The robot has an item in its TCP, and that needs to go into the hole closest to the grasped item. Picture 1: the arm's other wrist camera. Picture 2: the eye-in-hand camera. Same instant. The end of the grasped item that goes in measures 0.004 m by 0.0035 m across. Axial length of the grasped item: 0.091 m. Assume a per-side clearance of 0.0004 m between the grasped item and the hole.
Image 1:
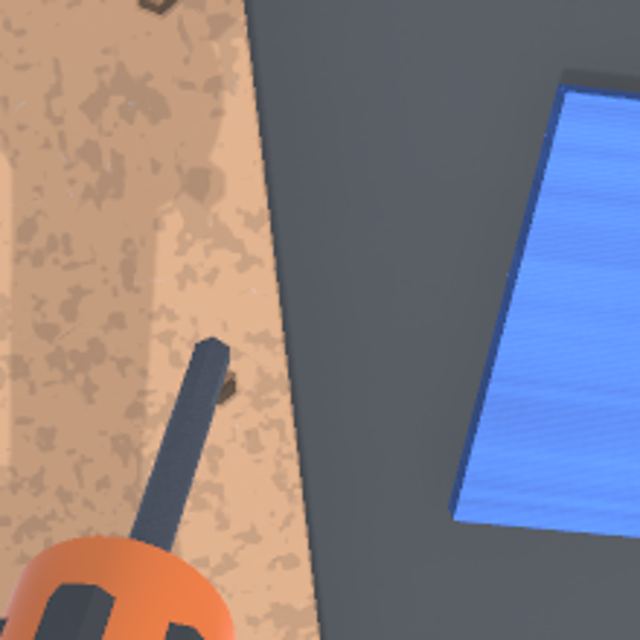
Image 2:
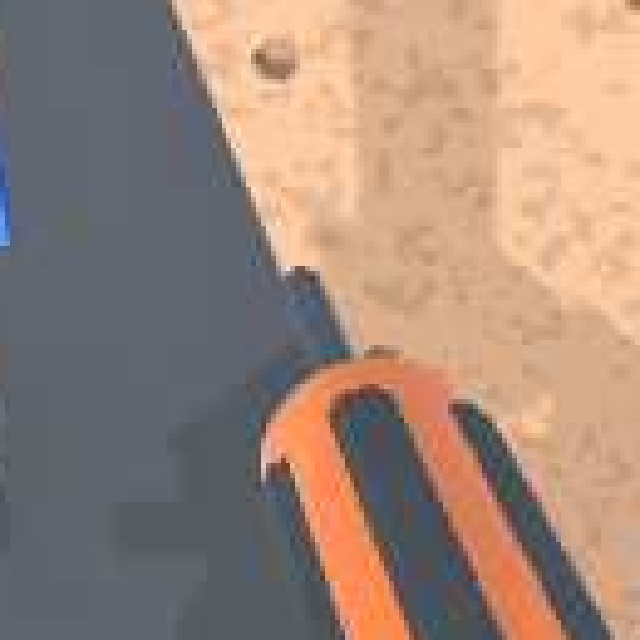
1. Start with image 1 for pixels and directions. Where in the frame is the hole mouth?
(217,386)
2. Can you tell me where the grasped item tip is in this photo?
(213,352)
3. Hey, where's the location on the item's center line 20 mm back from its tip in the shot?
(172,476)
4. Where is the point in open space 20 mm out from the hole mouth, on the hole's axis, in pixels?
(231,462)
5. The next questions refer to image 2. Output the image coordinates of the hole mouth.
(275,63)
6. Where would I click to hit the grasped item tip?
(301,281)
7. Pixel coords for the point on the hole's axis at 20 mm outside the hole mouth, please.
(259,166)
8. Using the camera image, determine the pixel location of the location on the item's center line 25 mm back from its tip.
(343,384)
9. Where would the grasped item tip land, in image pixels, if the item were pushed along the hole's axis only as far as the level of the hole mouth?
(314,166)
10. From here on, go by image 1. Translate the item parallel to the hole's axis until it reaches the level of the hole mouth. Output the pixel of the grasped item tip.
(199,275)
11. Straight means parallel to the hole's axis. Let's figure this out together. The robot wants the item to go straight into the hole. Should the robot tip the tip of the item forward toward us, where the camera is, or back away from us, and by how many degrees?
Back away from us, 10 degrees.
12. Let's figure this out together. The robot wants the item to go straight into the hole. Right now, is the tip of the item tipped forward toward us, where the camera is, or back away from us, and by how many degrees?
Forward toward us, 10 degrees.
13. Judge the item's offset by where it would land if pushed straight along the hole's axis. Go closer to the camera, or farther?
Farther.
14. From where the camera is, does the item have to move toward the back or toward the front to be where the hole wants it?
back
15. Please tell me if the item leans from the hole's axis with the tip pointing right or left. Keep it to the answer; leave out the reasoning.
Right
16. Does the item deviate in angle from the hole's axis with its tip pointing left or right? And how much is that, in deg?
Right, 17°
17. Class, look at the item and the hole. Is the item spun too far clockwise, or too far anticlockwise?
clockwise
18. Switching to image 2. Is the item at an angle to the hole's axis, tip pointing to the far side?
Yes
